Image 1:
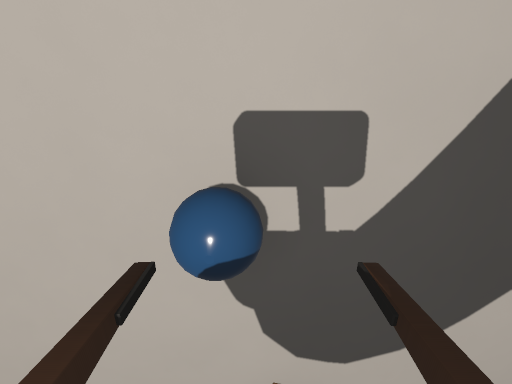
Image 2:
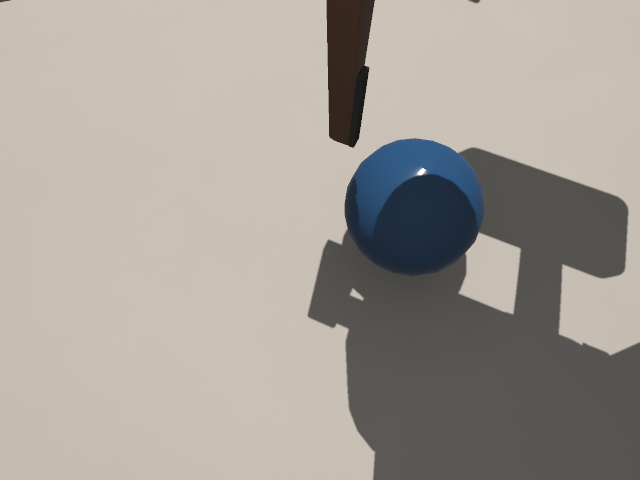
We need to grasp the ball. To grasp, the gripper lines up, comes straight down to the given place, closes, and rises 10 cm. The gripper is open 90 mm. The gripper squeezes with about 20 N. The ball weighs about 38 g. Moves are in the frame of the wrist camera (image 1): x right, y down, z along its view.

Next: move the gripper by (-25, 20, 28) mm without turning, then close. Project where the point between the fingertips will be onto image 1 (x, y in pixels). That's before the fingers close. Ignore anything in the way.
(212, 286)

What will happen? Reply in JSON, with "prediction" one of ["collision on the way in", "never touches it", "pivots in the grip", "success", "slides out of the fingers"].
{"prediction": "never touches it"}

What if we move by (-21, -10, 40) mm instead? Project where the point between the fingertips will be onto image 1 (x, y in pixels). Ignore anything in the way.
(222, 228)

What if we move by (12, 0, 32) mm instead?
(277, 248)

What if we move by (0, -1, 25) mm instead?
(256, 249)
